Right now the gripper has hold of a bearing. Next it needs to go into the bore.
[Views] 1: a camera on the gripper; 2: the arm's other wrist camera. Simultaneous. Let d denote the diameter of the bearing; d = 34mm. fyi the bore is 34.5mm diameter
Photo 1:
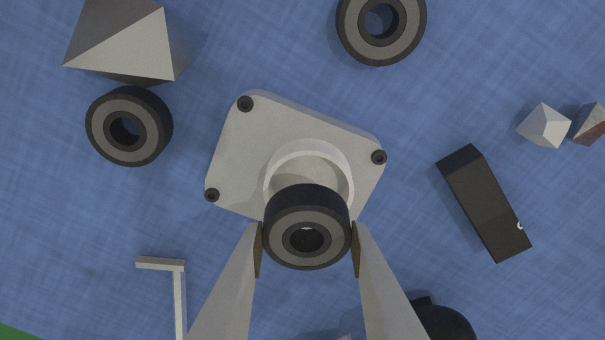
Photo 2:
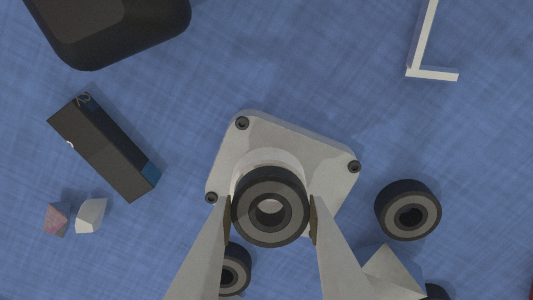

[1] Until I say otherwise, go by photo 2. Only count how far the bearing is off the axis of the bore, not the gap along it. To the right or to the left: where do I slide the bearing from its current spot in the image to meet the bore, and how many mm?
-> To the left, 1 mm

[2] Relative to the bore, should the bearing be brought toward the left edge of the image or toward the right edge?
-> It should be brought toward the left edge.

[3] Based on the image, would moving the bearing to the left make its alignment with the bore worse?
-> No

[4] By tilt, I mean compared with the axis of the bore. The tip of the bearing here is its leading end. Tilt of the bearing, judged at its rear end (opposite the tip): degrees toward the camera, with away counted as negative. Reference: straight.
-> 9°

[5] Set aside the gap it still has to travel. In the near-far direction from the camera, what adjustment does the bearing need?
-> Move it farther from the camera.

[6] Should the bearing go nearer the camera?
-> No

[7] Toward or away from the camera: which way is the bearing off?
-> Toward the camera
